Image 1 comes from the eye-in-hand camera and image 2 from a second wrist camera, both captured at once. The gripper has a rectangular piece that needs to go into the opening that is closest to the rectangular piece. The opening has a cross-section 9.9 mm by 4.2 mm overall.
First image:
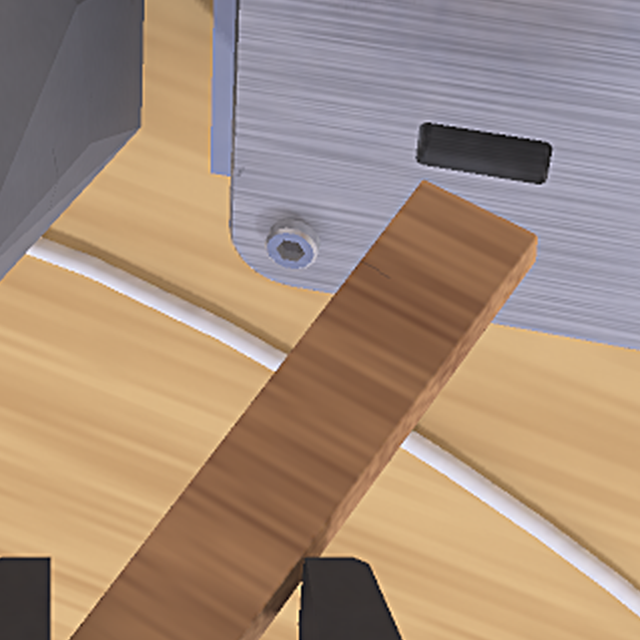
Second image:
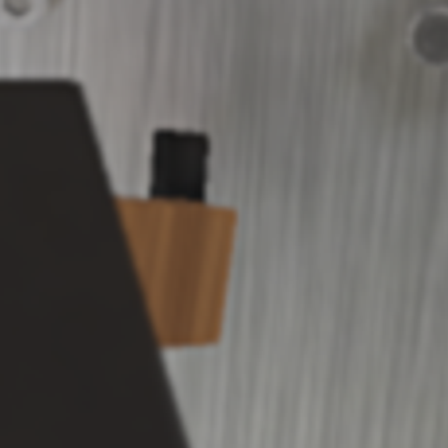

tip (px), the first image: (478, 220)
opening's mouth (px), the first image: (483, 153)
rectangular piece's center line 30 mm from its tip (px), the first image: (234, 545)
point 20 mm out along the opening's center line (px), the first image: (435, 335)
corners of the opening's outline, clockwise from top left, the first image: (419, 121), (553, 142), (545, 185), (414, 163)
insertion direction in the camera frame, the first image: [0.29, -0.70, 0.65]
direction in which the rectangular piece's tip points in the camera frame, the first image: [0.60, -0.74, 0.32]
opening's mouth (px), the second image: (177, 194)
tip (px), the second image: (204, 273)
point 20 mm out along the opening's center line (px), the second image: (146, 307)
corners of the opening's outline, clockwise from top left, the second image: (152, 127), (211, 133), (201, 260), (144, 254)
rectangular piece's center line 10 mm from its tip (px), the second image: (156, 273)
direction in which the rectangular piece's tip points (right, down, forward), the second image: [0.43, 0.10, 0.90]
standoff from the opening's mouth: 11.0 mm
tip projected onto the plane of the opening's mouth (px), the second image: (217, 213)
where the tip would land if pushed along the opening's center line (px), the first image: (503, 124)
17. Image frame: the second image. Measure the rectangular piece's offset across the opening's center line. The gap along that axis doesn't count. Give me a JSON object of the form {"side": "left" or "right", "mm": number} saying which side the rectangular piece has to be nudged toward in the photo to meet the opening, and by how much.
{"side": "left", "mm": 3.1}
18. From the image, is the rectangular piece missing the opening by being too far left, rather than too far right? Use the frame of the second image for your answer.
No
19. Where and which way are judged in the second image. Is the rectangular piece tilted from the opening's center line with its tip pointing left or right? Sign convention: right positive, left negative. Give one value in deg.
+18
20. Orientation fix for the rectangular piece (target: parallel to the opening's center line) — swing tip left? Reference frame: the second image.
yes
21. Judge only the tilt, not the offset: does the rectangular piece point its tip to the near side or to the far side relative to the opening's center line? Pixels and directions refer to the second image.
far side
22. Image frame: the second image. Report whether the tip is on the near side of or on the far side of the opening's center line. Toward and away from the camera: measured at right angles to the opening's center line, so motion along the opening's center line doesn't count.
far side
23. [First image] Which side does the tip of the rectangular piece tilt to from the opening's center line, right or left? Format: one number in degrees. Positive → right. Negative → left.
+20
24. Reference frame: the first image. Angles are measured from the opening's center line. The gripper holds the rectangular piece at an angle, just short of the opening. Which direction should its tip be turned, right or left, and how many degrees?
Left, 20 degrees
